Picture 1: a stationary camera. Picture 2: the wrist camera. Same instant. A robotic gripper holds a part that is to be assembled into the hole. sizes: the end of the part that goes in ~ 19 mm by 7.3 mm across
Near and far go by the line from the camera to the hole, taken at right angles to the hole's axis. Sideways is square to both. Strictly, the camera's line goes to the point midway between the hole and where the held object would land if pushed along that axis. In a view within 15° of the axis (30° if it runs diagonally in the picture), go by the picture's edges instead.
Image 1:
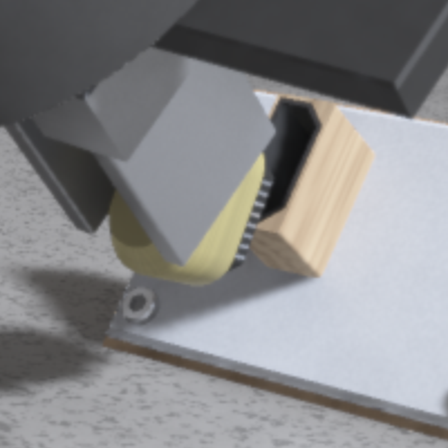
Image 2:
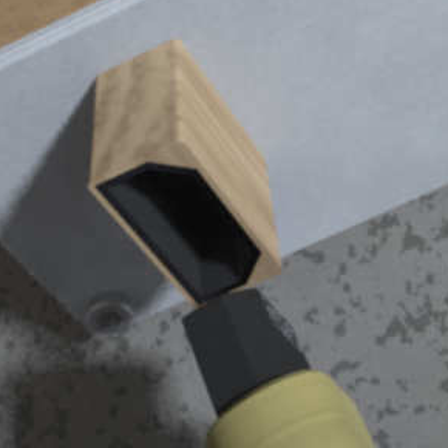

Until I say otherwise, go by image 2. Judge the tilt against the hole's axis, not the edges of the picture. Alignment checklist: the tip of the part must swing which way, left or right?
right
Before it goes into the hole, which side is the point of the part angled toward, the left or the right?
It's angled toward the left.
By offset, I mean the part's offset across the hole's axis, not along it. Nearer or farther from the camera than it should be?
farther
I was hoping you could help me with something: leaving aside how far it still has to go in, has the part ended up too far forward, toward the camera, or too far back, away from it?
back
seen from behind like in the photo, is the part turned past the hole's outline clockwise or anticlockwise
clockwise
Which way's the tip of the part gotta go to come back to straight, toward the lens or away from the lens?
Away
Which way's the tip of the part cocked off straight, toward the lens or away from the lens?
Toward
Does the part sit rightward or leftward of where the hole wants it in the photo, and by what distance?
Rightward, 4.7 mm
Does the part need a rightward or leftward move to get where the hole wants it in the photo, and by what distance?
Leftward, 4.7 mm
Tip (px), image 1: (237, 213)
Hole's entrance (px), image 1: (278, 161)
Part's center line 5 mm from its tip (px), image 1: (224, 210)
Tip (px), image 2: (243, 324)
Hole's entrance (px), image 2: (189, 230)
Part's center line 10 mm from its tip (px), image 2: (284, 423)
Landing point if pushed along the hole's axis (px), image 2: (239, 290)
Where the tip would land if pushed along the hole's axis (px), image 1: (249, 226)
